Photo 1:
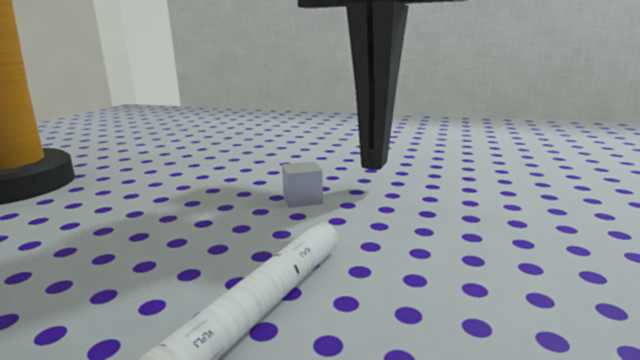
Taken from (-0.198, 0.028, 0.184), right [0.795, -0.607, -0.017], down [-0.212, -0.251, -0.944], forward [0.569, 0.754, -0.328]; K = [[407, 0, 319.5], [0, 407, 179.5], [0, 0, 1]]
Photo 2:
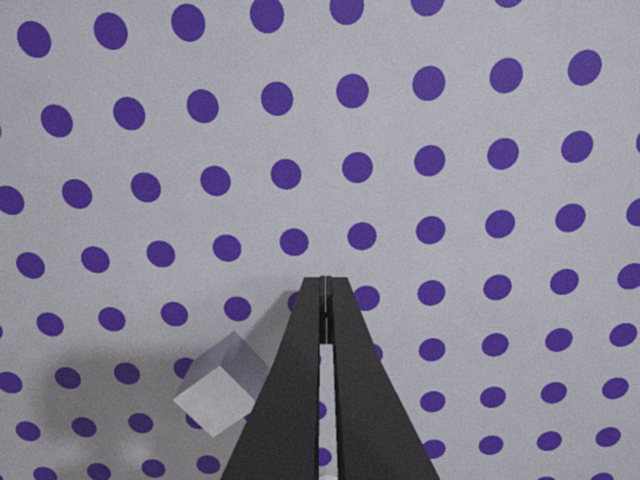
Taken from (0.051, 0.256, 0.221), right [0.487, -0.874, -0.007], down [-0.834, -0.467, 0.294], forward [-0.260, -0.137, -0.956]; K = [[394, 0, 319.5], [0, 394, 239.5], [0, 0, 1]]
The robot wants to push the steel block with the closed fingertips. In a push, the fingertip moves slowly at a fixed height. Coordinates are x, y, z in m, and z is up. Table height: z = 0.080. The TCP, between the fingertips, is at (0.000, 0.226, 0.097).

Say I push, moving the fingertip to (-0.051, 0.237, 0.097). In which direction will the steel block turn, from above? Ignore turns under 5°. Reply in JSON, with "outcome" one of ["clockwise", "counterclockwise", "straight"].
{"outcome": "clockwise"}
